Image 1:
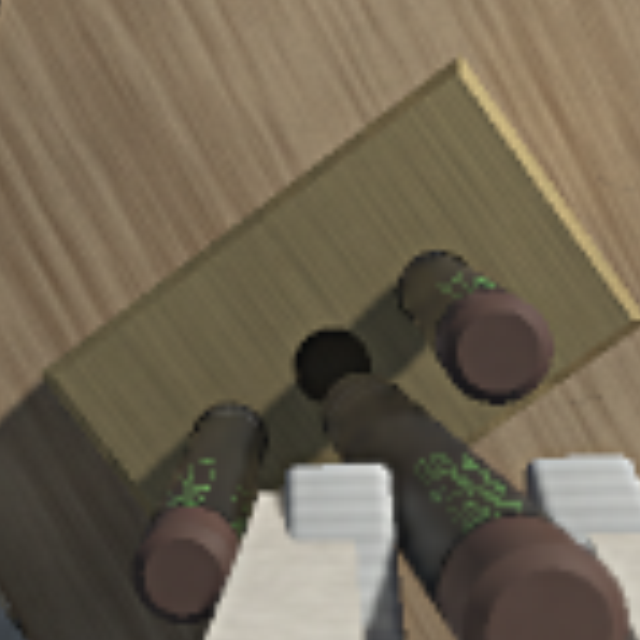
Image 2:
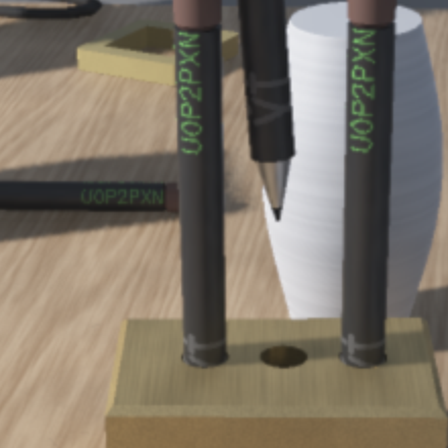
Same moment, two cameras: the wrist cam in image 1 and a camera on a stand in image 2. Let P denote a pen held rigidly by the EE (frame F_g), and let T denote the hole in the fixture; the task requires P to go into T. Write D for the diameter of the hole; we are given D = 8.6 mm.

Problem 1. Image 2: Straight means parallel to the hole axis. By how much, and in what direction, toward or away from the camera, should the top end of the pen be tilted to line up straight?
2.5° toward the camera
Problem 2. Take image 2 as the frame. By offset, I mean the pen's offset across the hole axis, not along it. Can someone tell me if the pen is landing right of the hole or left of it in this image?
It's landing left of it.
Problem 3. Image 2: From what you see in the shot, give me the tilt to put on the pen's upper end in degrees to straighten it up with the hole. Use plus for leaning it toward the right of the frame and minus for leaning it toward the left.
4.0°
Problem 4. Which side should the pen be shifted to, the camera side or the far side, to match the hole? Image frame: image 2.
The camera side, 1.5 mm.
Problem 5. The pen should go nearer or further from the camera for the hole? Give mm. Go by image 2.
Nearer, 1.5 mm.
